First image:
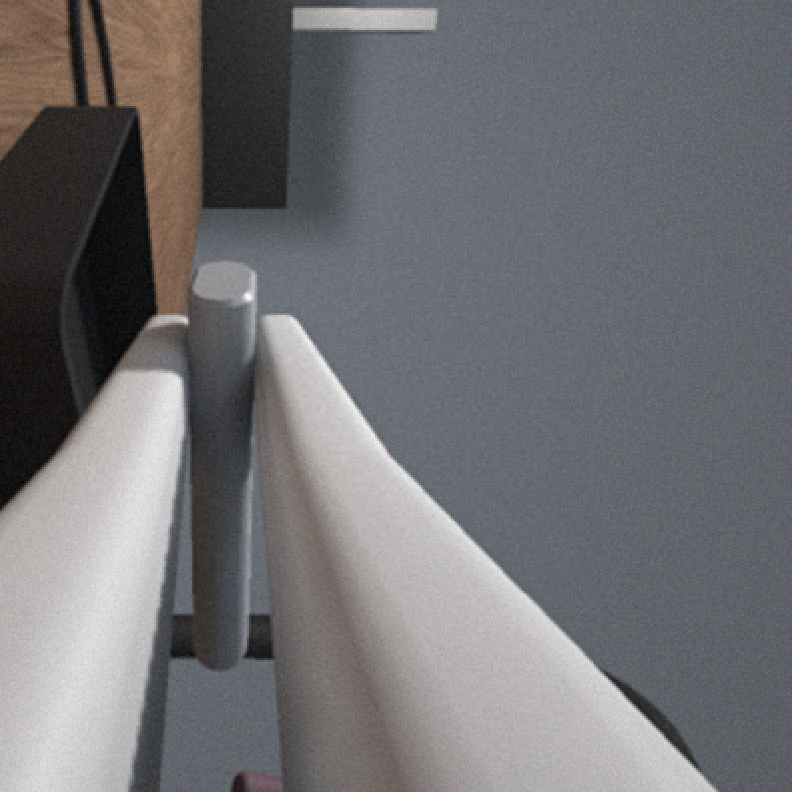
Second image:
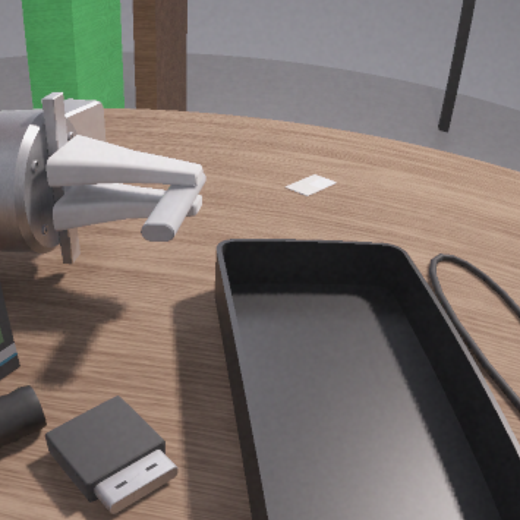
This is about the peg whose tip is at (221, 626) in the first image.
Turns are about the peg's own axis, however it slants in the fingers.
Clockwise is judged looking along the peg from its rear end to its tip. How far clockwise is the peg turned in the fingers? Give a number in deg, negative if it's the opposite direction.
5

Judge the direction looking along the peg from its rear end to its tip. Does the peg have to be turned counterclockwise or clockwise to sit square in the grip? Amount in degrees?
counterclockwise, 5°

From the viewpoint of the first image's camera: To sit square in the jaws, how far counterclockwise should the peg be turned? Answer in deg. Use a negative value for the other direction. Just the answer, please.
5

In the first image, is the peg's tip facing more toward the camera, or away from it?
away
